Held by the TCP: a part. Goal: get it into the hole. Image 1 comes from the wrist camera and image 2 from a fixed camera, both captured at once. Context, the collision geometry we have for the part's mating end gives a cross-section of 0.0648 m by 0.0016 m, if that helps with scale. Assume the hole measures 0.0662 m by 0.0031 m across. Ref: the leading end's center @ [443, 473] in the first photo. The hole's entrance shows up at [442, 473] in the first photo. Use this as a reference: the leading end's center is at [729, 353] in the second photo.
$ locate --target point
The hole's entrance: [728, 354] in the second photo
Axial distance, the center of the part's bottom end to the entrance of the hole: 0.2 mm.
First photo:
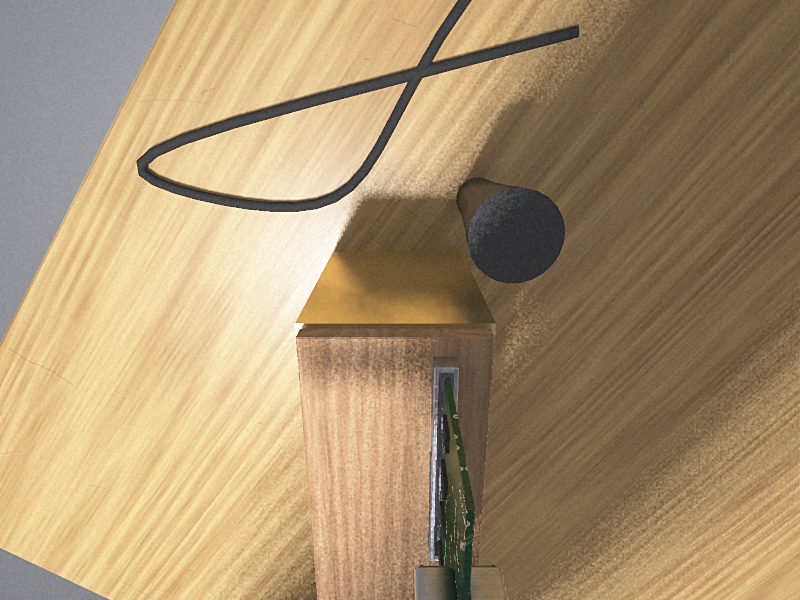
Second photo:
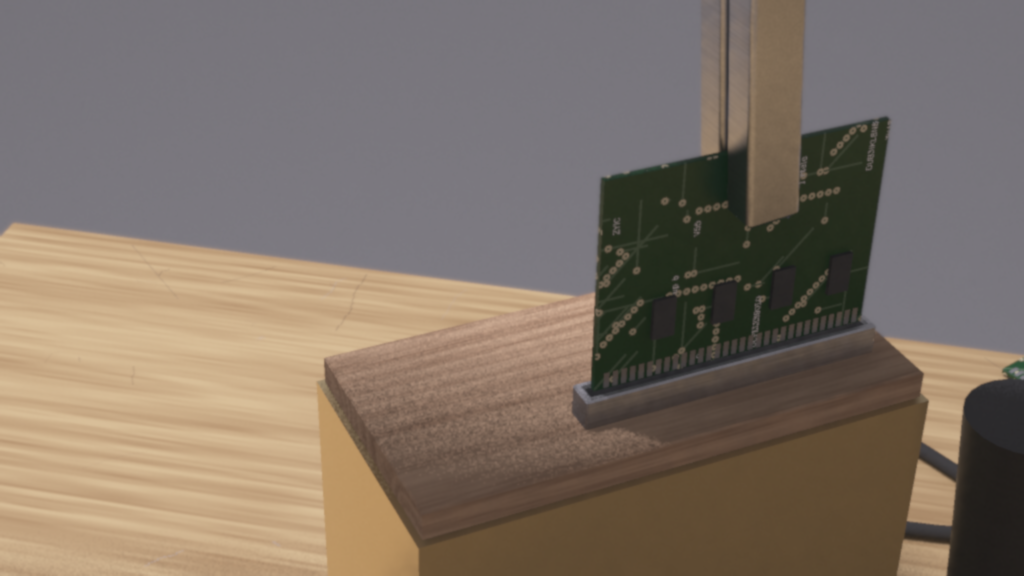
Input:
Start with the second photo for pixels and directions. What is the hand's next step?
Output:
It's lined up and straight, so push it straight in.
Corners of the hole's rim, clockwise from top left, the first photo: [440, 374], [452, 374], [444, 557], [435, 557]
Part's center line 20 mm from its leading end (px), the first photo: [449, 525]
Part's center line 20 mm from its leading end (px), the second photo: [737, 273]
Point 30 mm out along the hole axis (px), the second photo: [741, 231]
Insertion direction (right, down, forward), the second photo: [-0.02, 0.84, 0.54]
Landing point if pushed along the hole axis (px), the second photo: [729, 354]
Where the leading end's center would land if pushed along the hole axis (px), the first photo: [443, 472]
